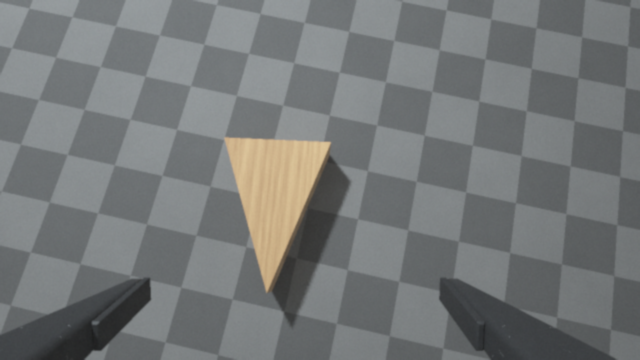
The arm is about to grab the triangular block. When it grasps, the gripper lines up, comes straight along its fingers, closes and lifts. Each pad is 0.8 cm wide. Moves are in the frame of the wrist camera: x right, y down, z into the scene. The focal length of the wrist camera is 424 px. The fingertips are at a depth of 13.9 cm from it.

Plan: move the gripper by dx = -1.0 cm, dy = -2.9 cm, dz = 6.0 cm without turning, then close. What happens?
It's held firmly, and lifts cleanly.

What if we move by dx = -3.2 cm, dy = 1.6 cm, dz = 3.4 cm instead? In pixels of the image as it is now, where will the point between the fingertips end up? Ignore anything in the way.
(220, 305)

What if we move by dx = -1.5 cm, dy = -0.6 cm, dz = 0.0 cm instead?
(249, 271)

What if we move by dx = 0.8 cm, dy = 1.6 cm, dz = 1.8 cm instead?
(319, 319)

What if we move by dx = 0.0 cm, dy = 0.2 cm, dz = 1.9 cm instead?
(298, 280)

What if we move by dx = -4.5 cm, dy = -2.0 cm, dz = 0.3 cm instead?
(161, 225)

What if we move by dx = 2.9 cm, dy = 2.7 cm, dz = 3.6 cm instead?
(370, 332)
